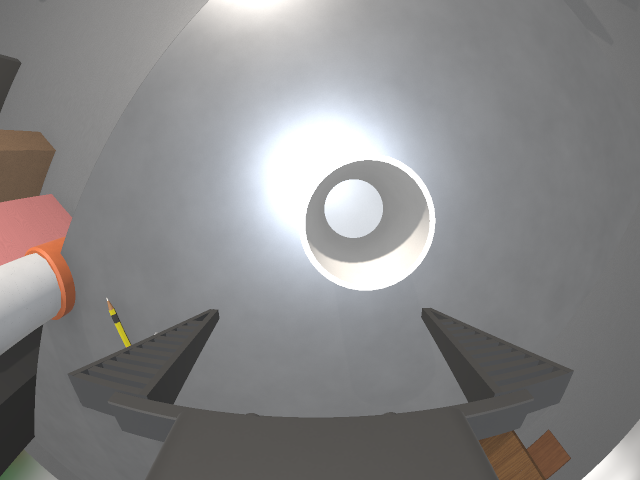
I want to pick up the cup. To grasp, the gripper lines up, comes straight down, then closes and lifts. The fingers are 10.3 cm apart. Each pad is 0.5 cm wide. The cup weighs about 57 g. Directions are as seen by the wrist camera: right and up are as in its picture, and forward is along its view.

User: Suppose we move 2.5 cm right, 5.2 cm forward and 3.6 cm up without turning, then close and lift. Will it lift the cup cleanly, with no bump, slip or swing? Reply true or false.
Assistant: true

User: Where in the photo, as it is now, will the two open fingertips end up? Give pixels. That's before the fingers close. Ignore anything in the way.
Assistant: (279, 241) and (431, 240)
